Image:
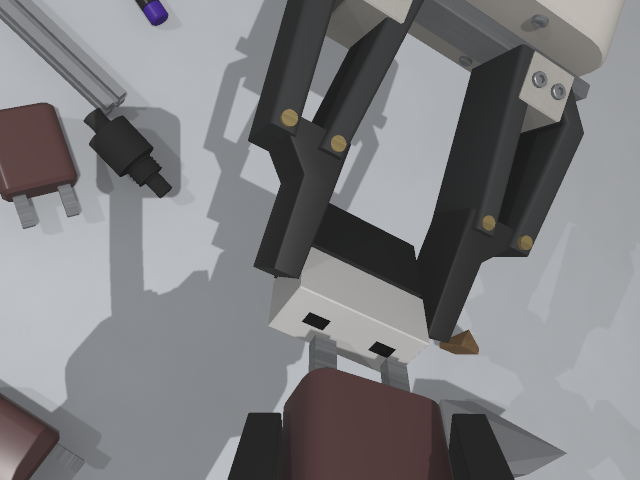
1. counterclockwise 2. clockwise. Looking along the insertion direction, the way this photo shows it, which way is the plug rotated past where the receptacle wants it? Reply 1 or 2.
1
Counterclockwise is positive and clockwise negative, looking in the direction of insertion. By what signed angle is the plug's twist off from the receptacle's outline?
+6°
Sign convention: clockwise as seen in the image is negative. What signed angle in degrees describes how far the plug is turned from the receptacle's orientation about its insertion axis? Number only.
6
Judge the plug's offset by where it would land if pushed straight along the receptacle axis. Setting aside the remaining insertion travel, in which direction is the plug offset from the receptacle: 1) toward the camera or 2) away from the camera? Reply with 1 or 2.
2
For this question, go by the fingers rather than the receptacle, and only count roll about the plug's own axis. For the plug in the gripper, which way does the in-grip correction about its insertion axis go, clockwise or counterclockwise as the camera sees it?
counterclockwise
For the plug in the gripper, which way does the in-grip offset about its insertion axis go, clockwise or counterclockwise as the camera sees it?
clockwise
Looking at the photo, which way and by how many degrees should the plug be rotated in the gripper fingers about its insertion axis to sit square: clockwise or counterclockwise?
counterclockwise, 26°
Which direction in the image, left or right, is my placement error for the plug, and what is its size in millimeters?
Right, 2.3 mm
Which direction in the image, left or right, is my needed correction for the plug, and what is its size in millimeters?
Left, 2.3 mm
